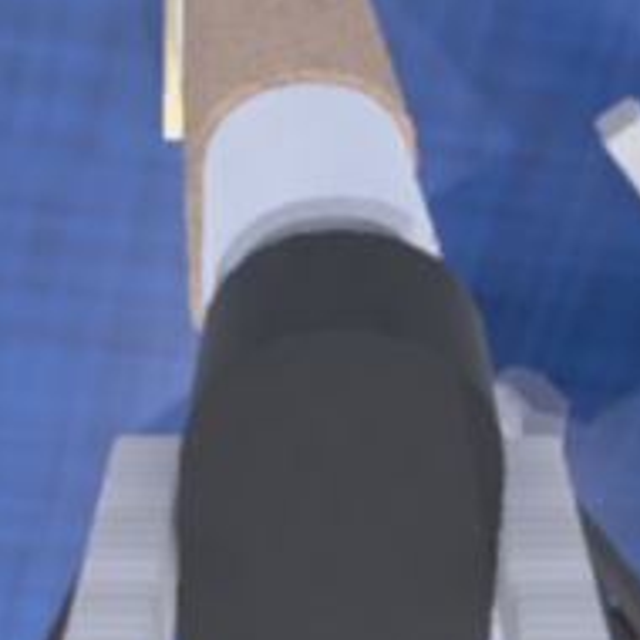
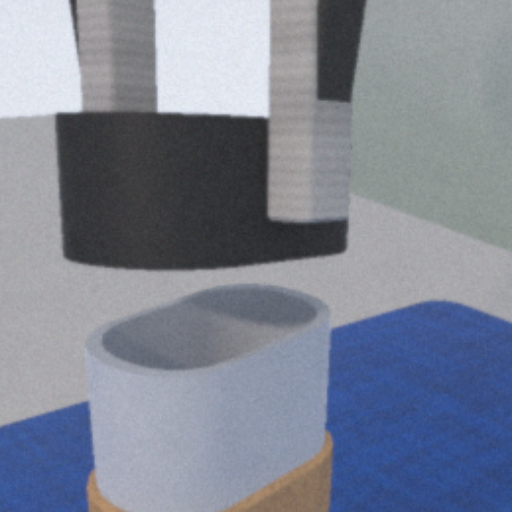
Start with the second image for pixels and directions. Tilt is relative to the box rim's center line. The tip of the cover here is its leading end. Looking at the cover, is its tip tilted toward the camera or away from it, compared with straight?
toward
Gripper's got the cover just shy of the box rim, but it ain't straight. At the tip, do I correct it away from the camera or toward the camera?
Away
